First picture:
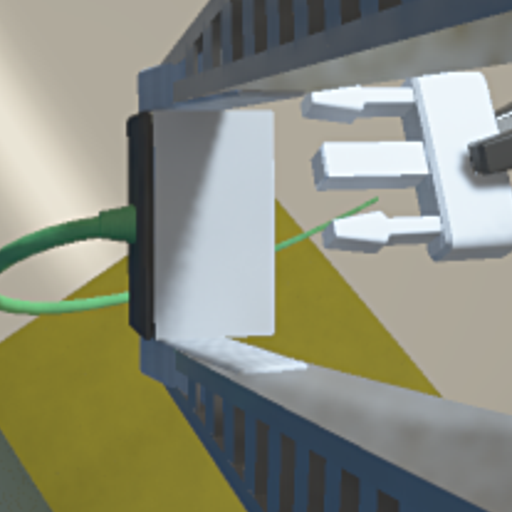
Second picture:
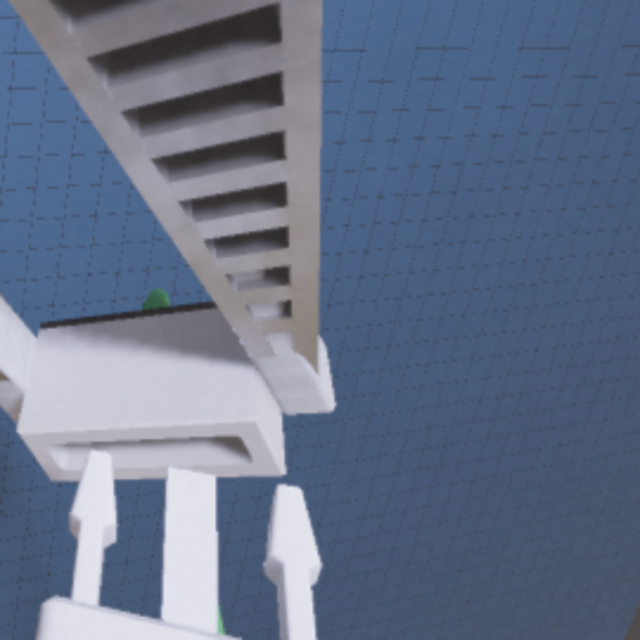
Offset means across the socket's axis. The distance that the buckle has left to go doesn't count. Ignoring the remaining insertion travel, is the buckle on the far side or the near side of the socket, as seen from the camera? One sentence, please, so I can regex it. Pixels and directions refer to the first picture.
It is on the near side.
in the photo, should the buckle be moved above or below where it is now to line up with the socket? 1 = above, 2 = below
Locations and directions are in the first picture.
2
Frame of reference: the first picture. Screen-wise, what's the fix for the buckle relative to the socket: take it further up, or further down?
Take it further down on the screen.
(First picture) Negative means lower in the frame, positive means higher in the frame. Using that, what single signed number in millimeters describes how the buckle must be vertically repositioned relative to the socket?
-10 mm
